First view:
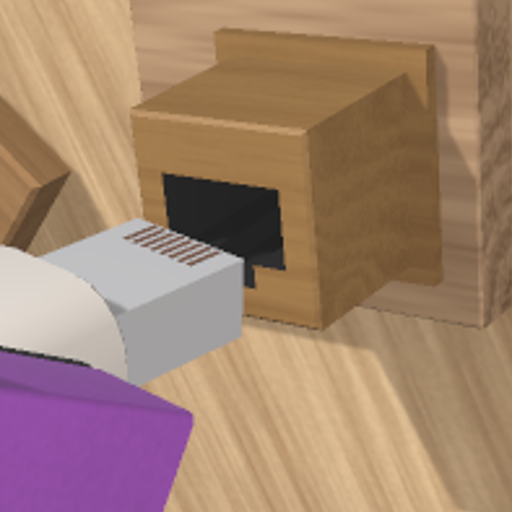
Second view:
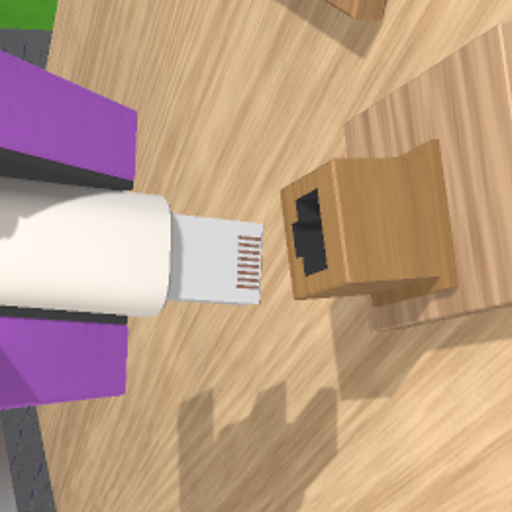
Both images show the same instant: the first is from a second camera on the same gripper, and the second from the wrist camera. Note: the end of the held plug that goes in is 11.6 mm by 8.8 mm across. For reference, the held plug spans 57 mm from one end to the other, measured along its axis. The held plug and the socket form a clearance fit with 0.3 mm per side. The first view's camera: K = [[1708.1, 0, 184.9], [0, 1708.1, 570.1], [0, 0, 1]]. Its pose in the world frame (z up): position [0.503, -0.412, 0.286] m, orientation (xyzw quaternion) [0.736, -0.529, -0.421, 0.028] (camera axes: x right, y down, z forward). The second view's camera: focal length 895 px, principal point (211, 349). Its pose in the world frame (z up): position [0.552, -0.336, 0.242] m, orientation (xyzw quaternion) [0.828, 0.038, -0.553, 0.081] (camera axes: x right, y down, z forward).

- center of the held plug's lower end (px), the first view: (191, 275)
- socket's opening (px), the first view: (222, 221)
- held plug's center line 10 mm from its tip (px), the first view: (101, 315)
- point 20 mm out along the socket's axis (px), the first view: (74, 312)
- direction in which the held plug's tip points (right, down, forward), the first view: [0.69, -0.41, 0.60]
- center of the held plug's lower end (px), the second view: (252, 265)
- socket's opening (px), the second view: (311, 233)
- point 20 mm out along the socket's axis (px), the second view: (188, 239)
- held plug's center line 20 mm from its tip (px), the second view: (123, 254)
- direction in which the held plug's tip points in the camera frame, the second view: [0.91, 0.04, 0.41]
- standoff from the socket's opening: 10.5 mm
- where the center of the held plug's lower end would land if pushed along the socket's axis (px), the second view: (314, 261)
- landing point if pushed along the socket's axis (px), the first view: (264, 228)
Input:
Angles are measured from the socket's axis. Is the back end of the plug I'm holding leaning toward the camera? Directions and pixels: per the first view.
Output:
No.
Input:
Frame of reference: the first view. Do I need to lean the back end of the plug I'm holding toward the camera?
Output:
Yes.
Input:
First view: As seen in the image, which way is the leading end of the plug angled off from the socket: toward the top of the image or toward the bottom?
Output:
bottom
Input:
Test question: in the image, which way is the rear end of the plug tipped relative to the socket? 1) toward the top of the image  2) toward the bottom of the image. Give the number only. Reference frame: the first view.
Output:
1
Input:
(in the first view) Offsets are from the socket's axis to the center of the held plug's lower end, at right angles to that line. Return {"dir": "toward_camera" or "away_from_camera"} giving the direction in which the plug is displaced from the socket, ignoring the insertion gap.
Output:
{"dir": "toward_camera"}
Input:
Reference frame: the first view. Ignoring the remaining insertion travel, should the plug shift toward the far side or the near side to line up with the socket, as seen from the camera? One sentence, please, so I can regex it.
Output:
It should shift toward the far side.
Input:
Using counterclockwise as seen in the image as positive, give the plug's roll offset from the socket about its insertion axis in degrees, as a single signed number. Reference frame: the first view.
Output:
-7
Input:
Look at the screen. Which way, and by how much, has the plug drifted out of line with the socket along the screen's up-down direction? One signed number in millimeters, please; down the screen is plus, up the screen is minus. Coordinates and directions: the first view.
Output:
+2.4 mm
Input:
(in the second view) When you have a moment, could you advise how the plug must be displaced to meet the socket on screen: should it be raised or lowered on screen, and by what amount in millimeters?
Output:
Raised, 4.3 mm
